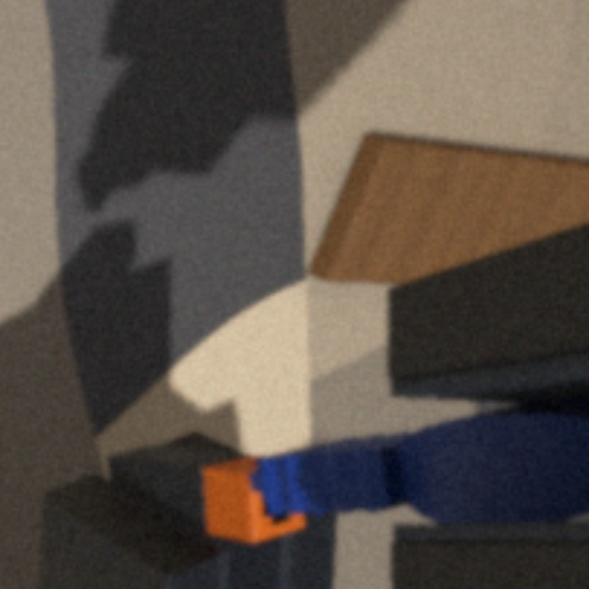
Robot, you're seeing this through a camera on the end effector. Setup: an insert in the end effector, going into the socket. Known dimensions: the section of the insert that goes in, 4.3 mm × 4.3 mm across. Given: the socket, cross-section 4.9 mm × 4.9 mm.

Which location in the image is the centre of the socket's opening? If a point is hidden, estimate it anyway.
(279, 501)
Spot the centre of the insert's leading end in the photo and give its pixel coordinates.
(265, 478)
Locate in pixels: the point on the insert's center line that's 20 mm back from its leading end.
(445, 466)
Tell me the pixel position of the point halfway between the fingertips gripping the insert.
(494, 463)
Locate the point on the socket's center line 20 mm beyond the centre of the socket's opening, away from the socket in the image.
(450, 528)
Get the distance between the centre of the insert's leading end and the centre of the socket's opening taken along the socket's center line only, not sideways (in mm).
5.9
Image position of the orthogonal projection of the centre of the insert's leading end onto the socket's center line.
(324, 508)
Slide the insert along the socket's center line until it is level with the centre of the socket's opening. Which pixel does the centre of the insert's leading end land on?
(221, 472)
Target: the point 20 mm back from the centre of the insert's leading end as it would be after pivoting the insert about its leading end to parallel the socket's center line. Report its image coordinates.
(450, 503)
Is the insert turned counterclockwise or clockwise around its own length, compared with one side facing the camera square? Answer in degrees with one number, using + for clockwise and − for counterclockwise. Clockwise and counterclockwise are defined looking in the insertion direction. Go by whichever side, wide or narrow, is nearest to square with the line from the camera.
-7
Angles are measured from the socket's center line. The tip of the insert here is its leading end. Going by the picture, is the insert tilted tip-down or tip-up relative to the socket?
tip-down
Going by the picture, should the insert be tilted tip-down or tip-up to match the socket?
tip-up
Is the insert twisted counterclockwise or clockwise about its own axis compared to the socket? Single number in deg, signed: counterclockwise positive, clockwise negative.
-1
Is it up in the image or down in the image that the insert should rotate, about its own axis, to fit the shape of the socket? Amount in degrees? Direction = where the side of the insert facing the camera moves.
1 degree down
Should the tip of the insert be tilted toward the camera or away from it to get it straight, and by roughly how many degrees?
Toward the camera, 3°
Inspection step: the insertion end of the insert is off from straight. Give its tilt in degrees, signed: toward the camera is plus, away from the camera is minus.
-3°
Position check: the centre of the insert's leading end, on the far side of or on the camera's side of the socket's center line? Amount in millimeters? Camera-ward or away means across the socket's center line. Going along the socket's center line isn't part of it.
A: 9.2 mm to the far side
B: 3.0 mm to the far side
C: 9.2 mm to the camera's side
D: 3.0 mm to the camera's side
C
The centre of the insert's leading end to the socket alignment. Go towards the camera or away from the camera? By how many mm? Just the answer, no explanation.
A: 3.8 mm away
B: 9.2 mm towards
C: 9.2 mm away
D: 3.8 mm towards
C
